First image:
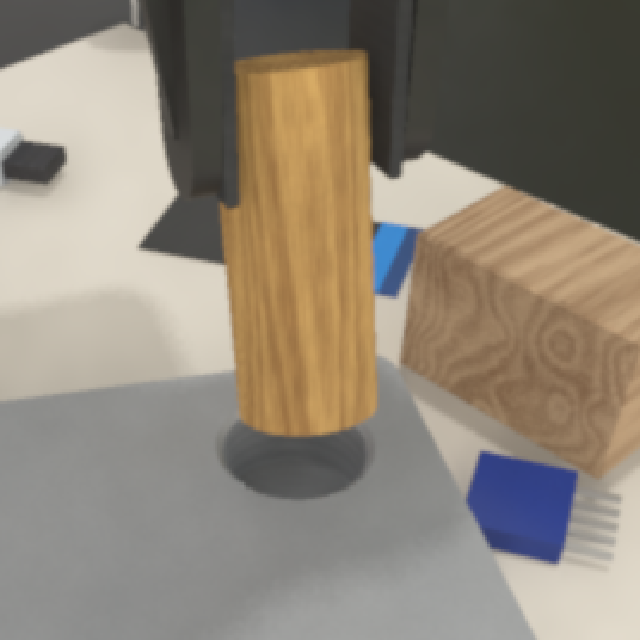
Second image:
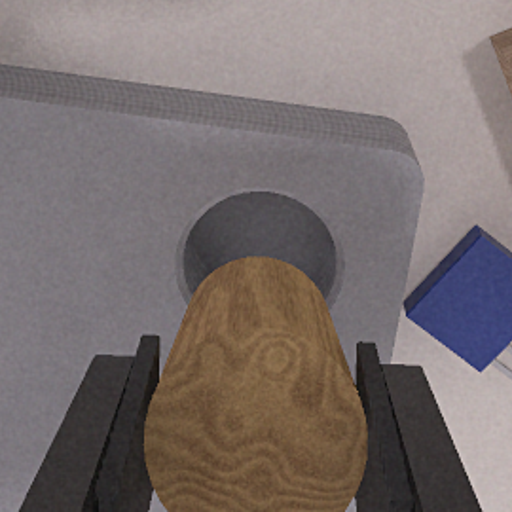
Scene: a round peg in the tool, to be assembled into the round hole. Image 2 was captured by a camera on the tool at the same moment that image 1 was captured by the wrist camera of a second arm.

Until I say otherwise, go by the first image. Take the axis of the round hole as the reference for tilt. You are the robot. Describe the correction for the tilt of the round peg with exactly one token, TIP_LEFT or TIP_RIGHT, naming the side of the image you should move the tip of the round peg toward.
TIP_LEFT

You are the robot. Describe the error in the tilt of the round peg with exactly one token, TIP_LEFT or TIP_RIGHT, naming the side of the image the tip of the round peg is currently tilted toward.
TIP_RIGHT

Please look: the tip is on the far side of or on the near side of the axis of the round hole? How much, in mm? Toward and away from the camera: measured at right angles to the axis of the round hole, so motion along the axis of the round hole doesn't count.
4.0 mm to the near side

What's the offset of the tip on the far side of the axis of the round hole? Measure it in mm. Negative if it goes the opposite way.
-4.0

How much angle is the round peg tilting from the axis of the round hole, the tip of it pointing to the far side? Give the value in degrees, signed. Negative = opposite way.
-17

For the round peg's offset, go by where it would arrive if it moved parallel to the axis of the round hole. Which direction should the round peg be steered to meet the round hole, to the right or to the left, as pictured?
It should be steered to the left.

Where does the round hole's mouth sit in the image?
[294, 444]

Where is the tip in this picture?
[307, 407]

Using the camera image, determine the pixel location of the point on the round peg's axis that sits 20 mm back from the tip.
[299, 277]

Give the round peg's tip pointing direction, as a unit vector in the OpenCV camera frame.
[0.11, 0.88, 0.47]

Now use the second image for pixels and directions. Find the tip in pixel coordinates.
[257, 331]

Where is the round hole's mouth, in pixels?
[259, 266]

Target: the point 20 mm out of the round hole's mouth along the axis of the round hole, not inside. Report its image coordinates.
[257, 335]

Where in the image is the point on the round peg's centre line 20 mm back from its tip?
[256, 365]

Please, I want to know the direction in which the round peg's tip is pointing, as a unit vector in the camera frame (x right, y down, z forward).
[0.01, 0.06, 1.00]

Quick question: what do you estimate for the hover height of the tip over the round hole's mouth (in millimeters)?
11.2

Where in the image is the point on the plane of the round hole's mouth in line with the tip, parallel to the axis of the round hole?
[258, 293]

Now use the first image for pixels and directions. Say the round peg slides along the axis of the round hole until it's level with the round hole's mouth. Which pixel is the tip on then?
[304, 462]

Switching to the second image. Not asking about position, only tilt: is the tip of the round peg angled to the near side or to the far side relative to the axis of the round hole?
far side

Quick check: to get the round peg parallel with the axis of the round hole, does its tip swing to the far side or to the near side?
near side
